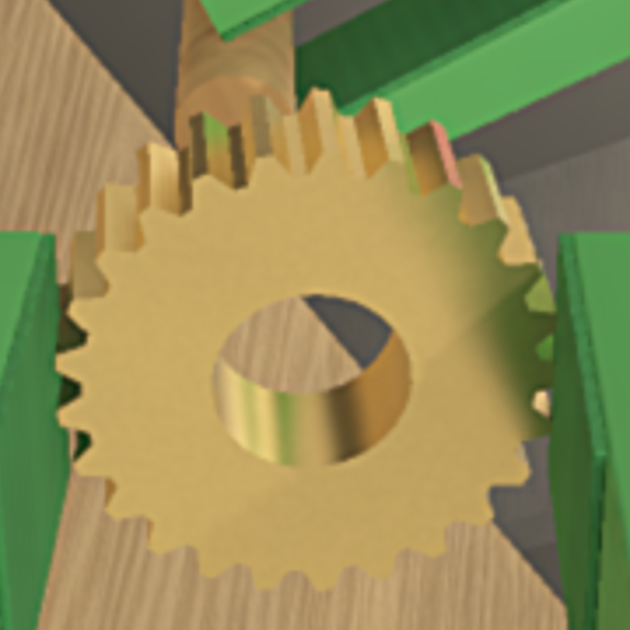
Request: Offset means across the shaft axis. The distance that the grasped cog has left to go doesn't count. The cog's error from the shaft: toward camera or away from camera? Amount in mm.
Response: Toward camera, 1 mm.
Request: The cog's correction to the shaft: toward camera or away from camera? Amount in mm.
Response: Away from camera, 1 mm.
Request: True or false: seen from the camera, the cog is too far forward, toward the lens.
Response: True
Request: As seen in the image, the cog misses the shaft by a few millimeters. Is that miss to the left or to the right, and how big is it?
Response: To the right, 5 mm
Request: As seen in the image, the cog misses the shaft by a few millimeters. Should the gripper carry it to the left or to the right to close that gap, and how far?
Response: To the left, 5 mm
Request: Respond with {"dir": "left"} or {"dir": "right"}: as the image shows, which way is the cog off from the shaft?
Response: {"dir": "right"}
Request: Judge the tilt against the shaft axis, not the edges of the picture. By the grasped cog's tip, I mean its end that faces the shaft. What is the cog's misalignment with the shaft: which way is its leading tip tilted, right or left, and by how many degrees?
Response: Left, 3 degrees
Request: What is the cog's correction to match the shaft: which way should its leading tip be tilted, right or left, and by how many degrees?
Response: Right, 3 degrees
